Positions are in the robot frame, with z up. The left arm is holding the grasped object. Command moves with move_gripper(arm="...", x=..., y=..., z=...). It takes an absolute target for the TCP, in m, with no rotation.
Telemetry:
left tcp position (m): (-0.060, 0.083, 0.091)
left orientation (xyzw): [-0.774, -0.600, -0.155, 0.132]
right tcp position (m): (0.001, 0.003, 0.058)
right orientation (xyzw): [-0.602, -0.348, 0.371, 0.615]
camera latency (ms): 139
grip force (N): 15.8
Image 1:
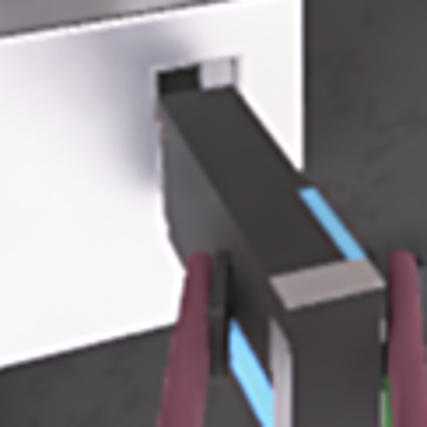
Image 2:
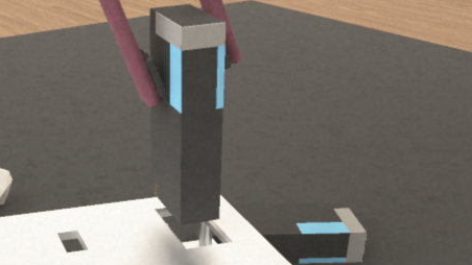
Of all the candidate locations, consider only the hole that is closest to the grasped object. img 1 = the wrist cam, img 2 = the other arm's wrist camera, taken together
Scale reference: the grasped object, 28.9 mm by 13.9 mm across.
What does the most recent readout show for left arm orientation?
[-0.774, -0.600, -0.155, 0.132]
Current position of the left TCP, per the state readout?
(-0.060, 0.083, 0.091)
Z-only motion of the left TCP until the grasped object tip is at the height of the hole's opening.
move_gripper(arm="left", x=-0.060, y=0.083, z=0.083)
